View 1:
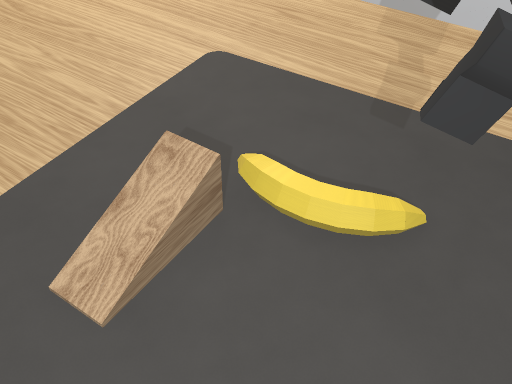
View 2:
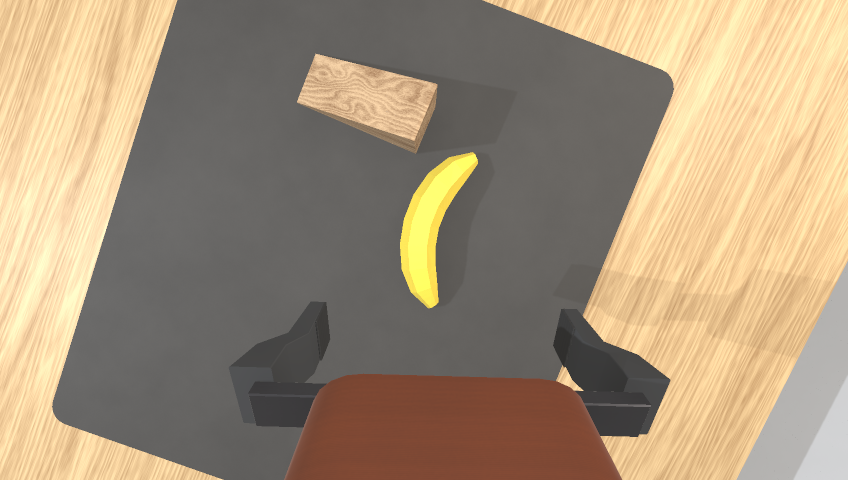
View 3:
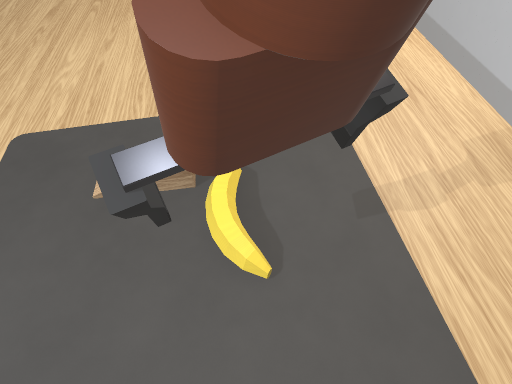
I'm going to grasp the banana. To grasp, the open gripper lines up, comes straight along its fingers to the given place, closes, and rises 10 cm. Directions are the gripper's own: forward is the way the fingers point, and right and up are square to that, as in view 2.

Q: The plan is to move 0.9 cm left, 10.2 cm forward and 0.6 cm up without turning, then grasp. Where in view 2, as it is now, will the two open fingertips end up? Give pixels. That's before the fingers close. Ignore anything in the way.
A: (353, 228) and (499, 233)

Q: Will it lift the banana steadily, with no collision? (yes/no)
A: yes
